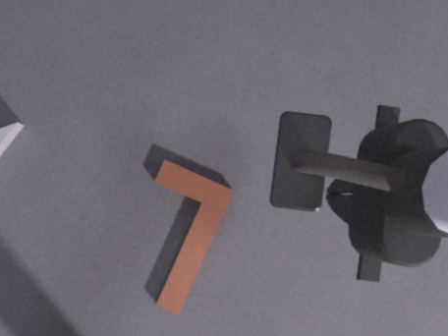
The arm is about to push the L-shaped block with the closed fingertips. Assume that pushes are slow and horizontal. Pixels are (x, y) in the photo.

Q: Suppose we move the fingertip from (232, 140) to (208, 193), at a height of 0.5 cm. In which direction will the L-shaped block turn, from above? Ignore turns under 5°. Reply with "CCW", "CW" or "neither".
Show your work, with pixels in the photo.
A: In the photo, it goes mostly down.
The center of mass is at (191, 229).
The push's line passes through the center of mass.
Pushing down, through the center of mass, slides it with almost no turn.
Answer: neither
